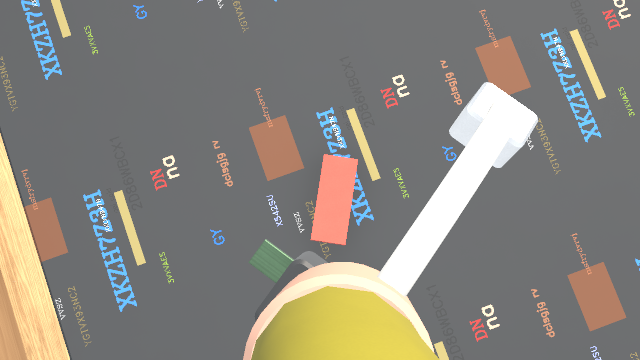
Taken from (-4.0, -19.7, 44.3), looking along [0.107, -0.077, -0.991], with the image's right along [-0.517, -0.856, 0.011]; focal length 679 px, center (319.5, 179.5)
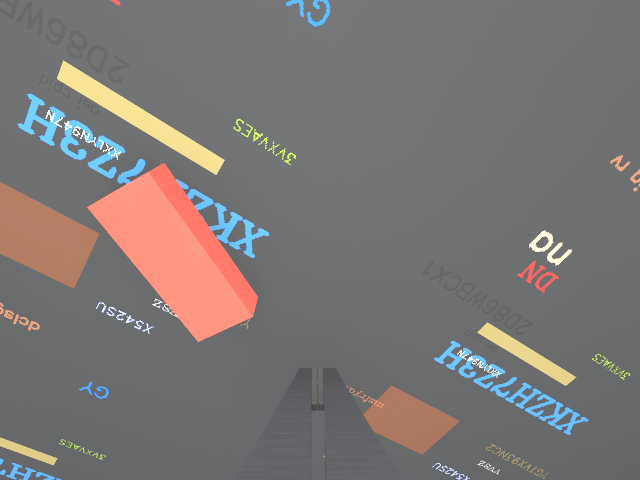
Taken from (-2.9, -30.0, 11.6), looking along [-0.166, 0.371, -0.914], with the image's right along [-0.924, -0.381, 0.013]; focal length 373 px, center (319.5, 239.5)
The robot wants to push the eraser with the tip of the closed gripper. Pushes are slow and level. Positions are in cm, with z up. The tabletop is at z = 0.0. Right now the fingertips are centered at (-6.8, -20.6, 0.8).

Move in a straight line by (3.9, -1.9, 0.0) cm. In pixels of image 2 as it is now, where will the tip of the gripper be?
(231, 297)

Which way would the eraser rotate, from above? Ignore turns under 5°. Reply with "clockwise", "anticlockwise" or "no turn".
no turn

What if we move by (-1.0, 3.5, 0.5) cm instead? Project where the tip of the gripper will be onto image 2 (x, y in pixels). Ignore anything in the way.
(308, 448)
